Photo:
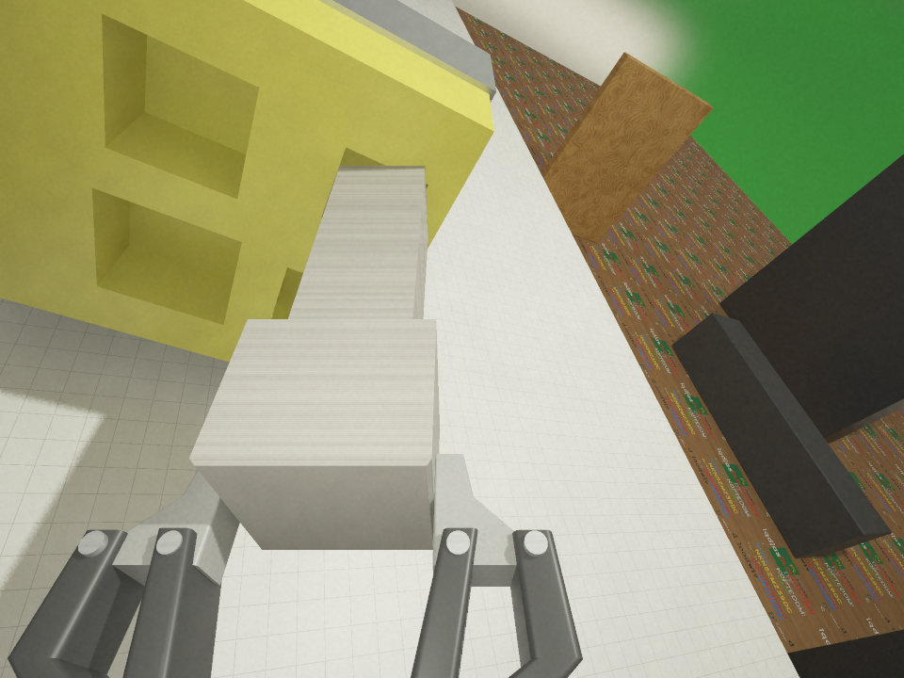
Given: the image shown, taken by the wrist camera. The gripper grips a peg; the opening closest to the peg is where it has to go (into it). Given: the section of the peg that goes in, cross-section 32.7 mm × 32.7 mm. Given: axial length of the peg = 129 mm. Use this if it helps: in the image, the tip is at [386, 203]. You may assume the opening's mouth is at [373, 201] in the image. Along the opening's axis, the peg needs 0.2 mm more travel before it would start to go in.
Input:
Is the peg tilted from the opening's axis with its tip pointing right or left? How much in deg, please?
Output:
0 degrees
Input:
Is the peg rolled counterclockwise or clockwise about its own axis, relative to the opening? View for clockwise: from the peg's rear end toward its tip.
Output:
counterclockwise
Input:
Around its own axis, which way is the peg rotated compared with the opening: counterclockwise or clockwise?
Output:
counterclockwise
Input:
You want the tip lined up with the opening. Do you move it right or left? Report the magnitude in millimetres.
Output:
left, 5.4 mm
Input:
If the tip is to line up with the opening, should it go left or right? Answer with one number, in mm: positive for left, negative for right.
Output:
5.4
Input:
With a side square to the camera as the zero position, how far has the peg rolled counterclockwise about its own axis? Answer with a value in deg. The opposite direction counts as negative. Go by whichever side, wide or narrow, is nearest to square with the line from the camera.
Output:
14
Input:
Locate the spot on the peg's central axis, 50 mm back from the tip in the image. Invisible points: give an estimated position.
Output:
[372, 282]
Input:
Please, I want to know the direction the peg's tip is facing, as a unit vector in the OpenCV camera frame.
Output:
[0.00, -0.73, 0.69]
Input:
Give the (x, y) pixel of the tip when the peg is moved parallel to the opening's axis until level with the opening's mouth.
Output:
[386, 203]
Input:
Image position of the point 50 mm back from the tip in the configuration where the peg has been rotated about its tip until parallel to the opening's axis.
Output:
[372, 282]
